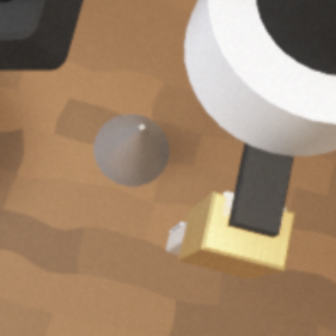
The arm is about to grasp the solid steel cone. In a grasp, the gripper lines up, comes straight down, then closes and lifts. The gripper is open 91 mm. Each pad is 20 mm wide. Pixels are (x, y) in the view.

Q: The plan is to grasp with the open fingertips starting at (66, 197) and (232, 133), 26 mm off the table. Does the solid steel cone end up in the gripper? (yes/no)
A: no
